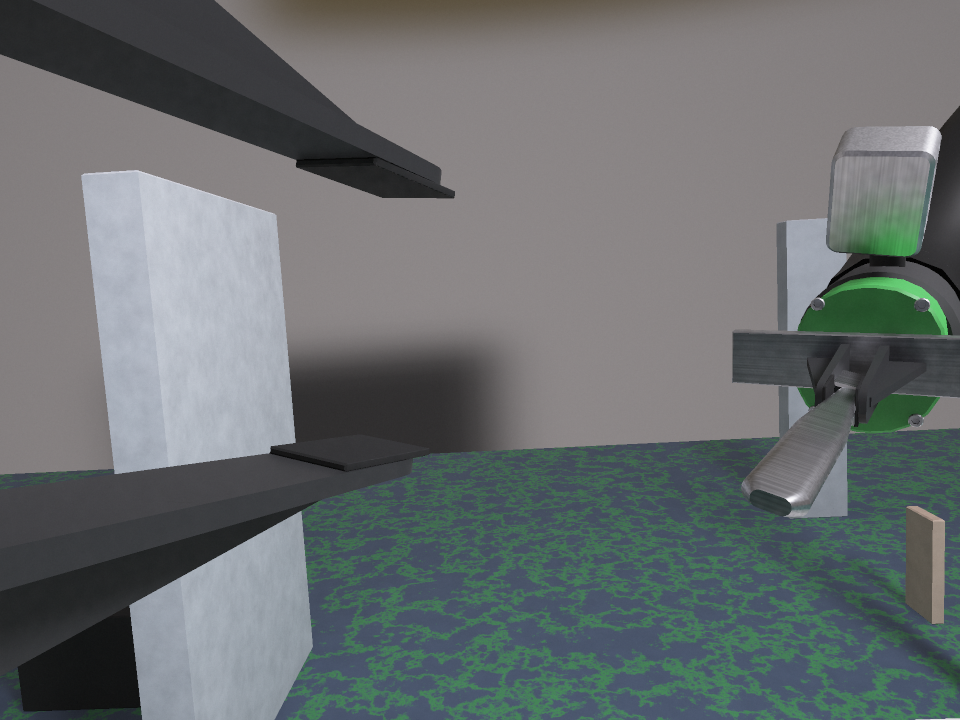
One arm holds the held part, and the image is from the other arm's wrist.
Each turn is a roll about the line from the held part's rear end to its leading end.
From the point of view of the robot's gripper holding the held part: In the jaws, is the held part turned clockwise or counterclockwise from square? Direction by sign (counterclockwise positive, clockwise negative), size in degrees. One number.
+13
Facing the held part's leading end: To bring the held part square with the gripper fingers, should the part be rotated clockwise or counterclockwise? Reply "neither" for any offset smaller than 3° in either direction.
Counterclockwise
